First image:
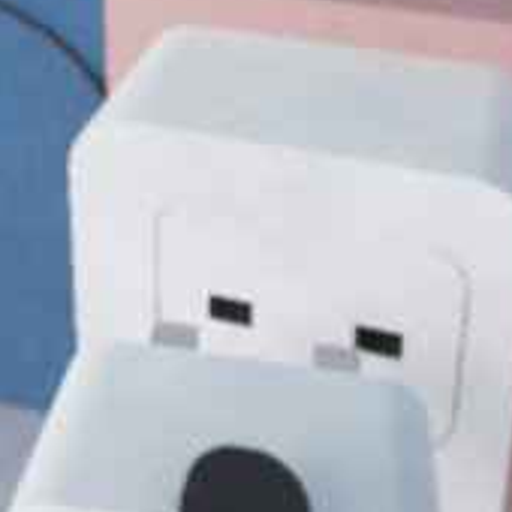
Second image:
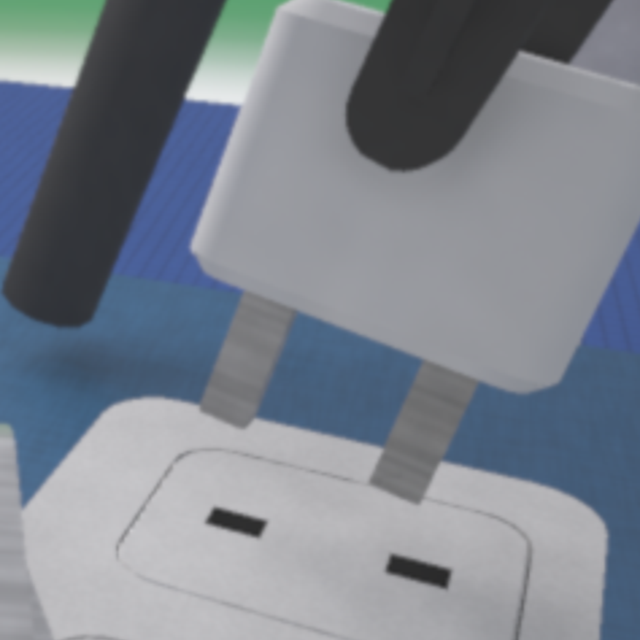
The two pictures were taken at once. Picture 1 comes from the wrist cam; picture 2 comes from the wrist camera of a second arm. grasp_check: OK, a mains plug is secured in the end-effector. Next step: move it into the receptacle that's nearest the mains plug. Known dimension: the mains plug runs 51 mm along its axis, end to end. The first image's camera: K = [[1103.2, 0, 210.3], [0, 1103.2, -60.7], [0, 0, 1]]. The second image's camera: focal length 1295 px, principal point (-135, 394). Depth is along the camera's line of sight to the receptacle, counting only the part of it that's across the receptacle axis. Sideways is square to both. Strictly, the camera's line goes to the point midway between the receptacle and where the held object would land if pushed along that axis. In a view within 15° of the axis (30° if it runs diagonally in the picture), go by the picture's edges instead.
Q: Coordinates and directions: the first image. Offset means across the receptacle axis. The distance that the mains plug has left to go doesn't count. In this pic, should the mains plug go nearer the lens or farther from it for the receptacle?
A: Farther
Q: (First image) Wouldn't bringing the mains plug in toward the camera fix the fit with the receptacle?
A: No
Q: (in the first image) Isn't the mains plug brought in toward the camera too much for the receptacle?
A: Yes
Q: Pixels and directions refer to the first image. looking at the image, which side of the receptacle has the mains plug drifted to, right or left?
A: left
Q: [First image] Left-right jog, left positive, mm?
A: -5.3 mm
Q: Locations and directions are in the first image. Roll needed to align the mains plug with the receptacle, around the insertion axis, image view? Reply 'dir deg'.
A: ccw 3
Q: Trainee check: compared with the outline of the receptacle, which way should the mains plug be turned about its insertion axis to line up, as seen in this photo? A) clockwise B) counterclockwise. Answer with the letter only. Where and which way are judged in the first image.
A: B
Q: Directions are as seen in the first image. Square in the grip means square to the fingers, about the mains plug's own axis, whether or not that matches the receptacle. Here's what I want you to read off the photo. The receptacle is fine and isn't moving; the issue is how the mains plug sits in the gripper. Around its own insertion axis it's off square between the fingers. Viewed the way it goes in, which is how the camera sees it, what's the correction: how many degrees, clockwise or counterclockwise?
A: 10 degrees clockwise
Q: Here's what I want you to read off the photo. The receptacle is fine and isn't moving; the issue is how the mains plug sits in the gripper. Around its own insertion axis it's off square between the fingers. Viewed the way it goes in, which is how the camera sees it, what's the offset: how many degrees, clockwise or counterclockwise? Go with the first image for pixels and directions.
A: 10 degrees counterclockwise
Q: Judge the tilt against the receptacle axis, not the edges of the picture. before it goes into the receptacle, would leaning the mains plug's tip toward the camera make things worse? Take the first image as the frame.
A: no
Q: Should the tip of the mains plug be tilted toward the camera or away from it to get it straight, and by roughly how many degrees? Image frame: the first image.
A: Toward the camera, 12°
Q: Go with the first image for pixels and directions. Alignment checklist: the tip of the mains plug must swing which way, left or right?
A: right
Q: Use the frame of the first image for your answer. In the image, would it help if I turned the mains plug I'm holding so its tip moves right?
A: Yes
